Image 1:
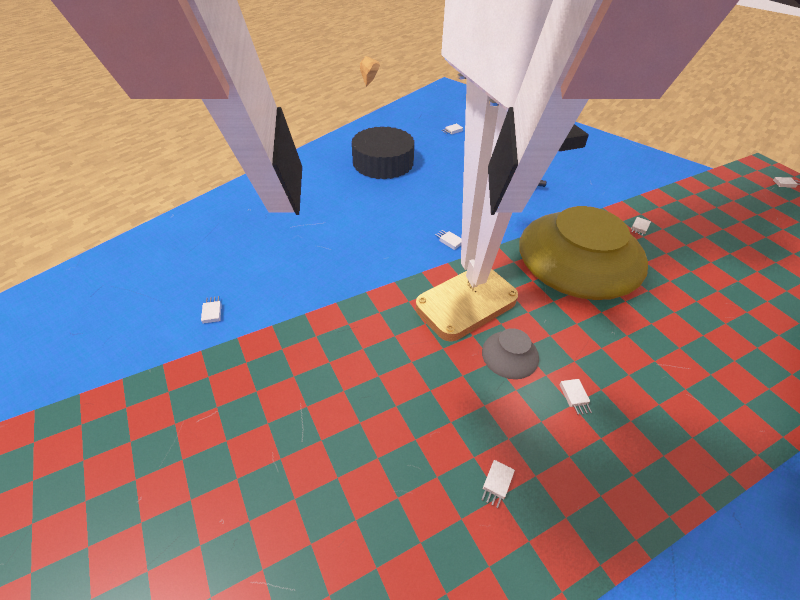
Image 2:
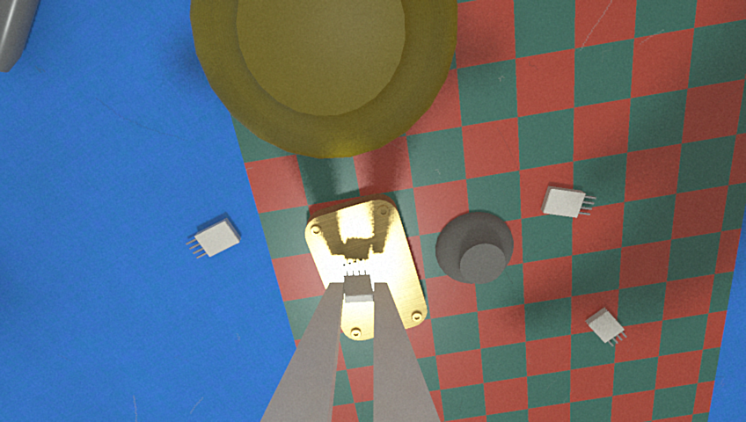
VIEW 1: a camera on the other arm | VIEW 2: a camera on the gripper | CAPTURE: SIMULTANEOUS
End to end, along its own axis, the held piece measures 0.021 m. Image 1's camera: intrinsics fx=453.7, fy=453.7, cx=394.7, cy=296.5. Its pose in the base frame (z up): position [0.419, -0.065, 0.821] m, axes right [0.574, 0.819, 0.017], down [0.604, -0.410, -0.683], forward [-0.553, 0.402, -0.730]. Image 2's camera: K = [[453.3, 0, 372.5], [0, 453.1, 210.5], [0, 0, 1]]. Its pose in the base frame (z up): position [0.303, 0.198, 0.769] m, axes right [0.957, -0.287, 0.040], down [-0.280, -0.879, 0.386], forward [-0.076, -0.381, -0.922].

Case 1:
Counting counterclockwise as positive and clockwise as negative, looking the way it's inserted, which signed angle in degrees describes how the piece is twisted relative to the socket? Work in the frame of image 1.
-17°
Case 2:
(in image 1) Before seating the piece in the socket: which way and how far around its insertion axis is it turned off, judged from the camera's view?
clockwise 17°
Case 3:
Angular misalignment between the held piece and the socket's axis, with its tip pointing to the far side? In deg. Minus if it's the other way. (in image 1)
3
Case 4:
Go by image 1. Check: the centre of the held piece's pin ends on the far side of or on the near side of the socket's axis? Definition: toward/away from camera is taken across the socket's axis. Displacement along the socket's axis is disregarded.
Near side
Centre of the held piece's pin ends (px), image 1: (470, 287)
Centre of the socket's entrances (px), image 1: (471, 288)
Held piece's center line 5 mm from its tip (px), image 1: (471, 282)
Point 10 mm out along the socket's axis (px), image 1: (473, 277)
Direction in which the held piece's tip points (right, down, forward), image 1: [-0.03, 0.64, 0.76]
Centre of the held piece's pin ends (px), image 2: (355, 270)
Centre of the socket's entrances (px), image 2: (352, 262)
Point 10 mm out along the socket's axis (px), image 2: (352, 274)
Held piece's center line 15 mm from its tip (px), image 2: (358, 290)
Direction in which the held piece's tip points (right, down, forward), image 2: [-0.09, -0.39, 0.92]
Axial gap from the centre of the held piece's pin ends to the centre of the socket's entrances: 3.1 mm
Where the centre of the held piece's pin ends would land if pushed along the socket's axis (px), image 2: (355, 267)
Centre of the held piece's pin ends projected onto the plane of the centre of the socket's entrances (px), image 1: (469, 290)
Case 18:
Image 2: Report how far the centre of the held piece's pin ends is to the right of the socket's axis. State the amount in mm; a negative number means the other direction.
1.4
